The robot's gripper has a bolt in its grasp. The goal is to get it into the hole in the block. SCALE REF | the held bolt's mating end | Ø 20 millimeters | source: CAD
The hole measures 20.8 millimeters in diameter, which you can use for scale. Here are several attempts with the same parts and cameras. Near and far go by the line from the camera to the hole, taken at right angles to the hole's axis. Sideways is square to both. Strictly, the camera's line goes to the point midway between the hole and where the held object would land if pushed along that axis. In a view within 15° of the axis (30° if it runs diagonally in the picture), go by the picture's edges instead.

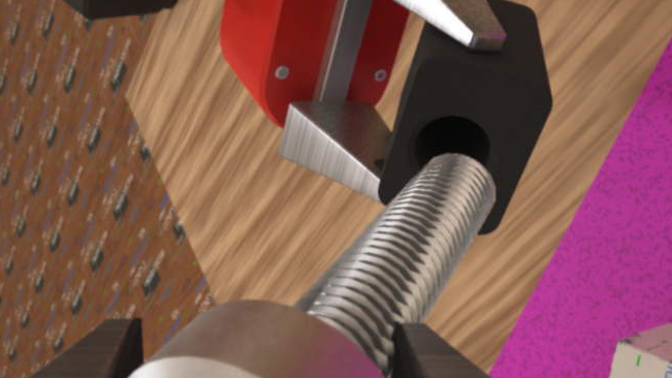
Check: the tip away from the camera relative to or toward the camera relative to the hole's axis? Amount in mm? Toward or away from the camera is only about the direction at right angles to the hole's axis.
2 mm toward

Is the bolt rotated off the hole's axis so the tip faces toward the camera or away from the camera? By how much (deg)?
7.4° away

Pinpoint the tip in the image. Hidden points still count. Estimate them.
(456, 189)

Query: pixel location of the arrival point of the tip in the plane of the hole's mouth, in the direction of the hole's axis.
(458, 148)

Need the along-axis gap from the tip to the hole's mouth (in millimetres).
23

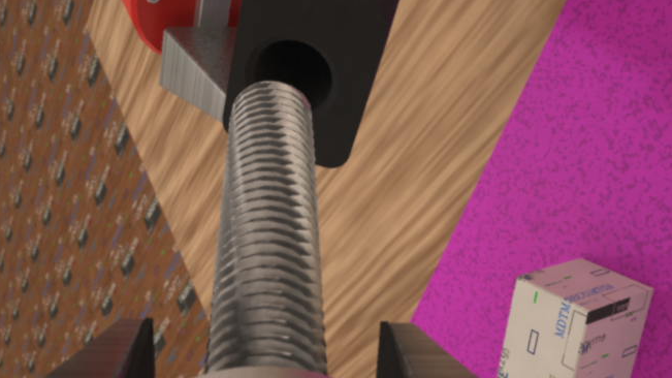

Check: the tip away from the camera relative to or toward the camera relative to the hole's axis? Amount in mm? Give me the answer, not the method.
3 mm away

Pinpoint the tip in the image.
(271, 114)

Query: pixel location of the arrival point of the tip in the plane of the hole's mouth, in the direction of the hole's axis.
(285, 88)

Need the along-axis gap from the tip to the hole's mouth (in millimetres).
14
